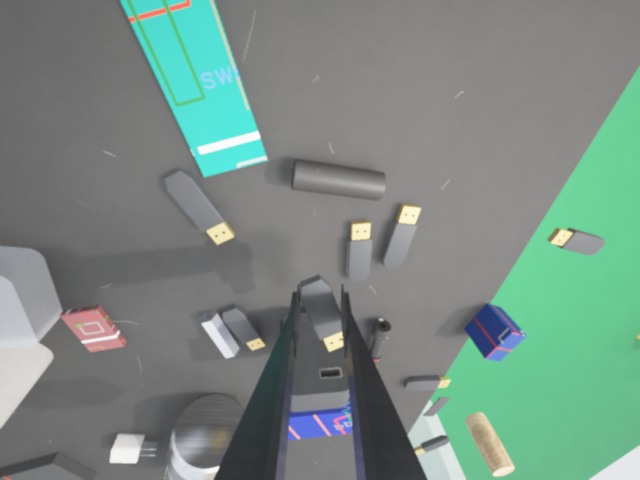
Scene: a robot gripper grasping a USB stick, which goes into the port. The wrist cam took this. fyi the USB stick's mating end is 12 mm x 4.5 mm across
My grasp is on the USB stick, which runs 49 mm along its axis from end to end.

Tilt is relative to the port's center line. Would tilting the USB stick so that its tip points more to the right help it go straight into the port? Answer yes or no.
no

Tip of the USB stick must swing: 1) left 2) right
1

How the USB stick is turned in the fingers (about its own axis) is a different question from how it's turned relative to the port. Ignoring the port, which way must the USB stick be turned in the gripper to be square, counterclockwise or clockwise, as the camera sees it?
It must be turned clockwise in the gripper.

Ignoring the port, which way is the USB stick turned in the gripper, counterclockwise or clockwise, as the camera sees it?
It's turned counterclockwise in the gripper.

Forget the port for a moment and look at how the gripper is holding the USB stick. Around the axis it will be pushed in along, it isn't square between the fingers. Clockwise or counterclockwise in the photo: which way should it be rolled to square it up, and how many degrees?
clockwise, 12 degrees

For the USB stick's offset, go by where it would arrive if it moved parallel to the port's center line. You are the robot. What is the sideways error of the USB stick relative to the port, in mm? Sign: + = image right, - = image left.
+2.0 mm

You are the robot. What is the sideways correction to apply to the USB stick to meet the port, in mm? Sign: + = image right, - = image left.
-2.0 mm

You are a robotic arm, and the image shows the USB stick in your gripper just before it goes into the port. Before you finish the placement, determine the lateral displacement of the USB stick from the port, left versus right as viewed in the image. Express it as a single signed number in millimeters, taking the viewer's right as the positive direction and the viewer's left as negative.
+2.0 mm
